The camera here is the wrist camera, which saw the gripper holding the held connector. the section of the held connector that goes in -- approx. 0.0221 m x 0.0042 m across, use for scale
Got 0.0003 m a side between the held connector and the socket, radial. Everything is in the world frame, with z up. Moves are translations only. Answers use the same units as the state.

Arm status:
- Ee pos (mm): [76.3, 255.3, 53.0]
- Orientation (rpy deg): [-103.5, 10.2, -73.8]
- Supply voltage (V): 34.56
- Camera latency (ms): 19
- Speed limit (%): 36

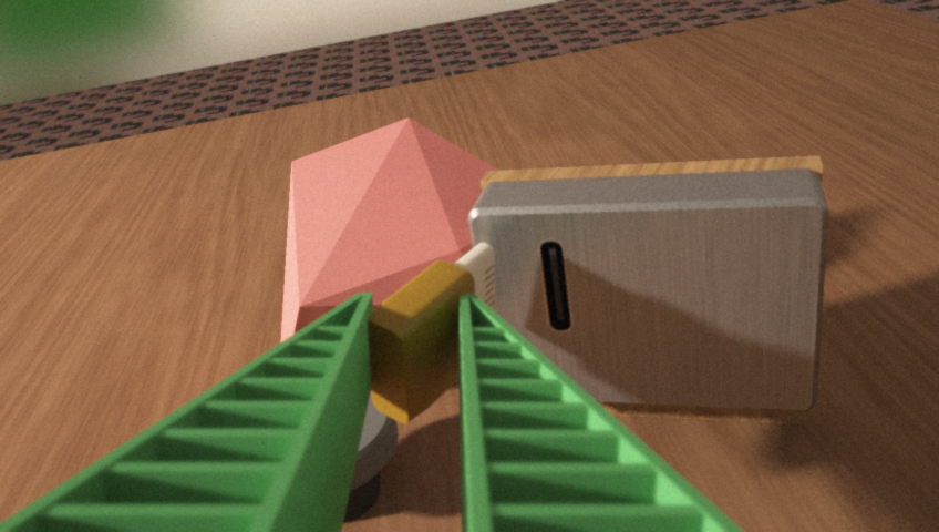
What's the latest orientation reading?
[-103.5, 10.2, -73.8]
